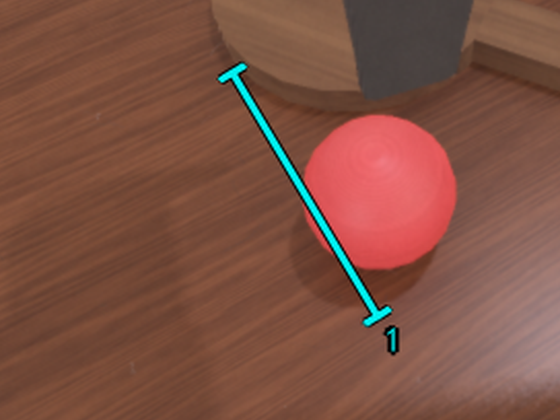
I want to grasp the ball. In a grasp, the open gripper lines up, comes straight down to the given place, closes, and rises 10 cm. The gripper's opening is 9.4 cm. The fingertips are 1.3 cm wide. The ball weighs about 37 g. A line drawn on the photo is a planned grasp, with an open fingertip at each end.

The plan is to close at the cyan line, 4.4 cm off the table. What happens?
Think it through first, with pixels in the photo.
Open fingertips: (232, 72) and (377, 316)
Way in: clear.
Between the pads: nothing. They close 0.2 cm short of it.
Answer: The fingers miss it, and close on air.
